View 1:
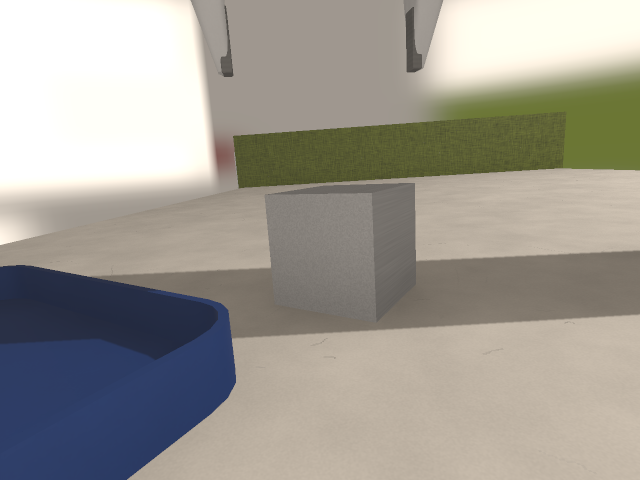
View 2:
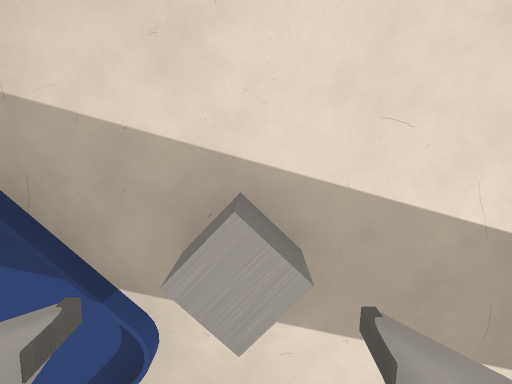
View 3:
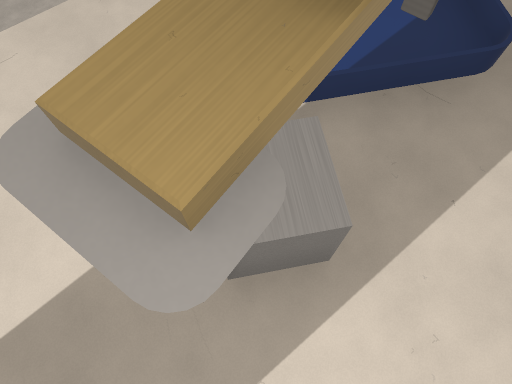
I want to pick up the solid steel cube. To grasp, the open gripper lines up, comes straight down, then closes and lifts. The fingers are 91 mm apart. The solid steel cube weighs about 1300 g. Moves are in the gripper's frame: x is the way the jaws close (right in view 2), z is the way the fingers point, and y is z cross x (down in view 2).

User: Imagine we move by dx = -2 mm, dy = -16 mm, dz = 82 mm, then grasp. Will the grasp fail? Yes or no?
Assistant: Yes

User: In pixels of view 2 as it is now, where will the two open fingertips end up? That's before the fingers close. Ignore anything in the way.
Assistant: (150, 208) and (316, 213)

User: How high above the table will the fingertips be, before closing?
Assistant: 30 mm

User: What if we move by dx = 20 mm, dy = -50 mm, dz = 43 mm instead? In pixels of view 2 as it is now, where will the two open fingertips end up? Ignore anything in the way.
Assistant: (172, 151) and (386, 157)

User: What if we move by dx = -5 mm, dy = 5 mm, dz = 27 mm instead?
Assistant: (104, 286) and (328, 293)

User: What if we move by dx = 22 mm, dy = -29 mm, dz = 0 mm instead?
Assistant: (146, 226) and (437, 235)

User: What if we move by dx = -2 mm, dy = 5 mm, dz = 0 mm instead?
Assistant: (77, 323) and (353, 331)

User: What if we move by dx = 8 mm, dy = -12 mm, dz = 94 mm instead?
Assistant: (174, 211) and (329, 215)

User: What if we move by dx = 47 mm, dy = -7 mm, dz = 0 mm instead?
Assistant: (226, 295) and (508, 303)
